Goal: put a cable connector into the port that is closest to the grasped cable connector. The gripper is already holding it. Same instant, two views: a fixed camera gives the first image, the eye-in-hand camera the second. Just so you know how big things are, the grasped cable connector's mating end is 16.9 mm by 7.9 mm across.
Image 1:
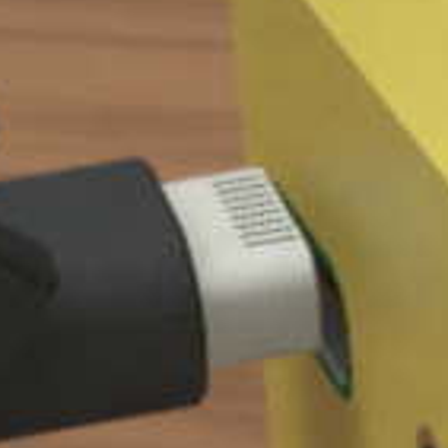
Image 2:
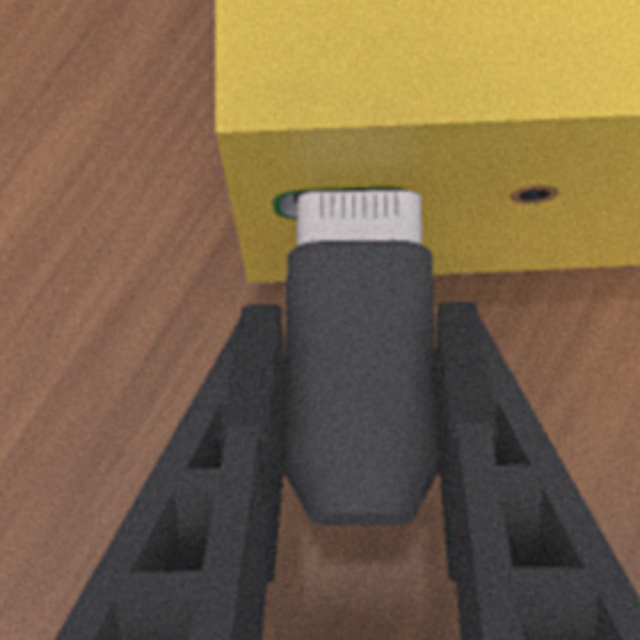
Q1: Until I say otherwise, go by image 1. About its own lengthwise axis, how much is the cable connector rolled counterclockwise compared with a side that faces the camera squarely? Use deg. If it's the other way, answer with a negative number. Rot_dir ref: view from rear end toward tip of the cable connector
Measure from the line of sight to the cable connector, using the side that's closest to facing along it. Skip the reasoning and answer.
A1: -27
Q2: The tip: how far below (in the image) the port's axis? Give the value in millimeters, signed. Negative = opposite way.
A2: -2.4
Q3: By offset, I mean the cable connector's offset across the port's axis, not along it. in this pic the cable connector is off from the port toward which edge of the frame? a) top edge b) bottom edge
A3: a
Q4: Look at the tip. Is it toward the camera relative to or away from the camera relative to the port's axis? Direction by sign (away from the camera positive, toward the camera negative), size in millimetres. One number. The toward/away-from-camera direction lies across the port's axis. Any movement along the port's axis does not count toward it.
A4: -4.1
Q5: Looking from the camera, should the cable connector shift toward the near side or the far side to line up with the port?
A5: Far side
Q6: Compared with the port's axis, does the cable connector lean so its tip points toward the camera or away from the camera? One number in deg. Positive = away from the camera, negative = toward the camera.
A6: -2
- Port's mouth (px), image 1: [309, 289]
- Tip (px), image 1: [290, 256]
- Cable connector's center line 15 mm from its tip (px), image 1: [75, 295]
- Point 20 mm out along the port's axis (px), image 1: [29, 346]
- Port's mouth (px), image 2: [341, 203]
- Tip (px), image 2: [359, 202]
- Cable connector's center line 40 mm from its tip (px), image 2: [361, 496]
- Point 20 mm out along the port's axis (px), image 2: [348, 338]
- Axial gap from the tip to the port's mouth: 1.7 mm
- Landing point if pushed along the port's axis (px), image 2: [358, 190]
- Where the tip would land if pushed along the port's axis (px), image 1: [314, 251]
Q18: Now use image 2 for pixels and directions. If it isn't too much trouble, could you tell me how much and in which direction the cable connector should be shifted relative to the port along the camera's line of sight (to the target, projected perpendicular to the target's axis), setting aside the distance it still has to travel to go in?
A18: 4.0 mm away from the camera
